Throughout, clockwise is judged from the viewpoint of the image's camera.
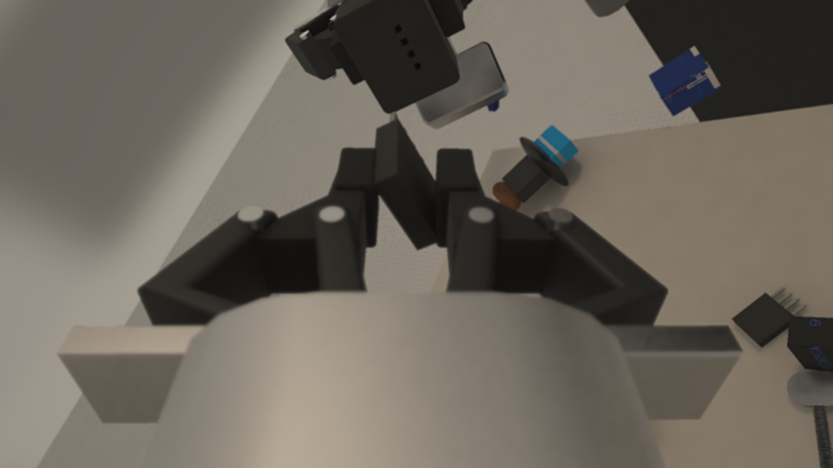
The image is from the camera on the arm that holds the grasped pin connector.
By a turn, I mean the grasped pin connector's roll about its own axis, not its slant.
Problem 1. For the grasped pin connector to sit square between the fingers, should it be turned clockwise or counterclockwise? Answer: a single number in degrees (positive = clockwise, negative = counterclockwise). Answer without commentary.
28
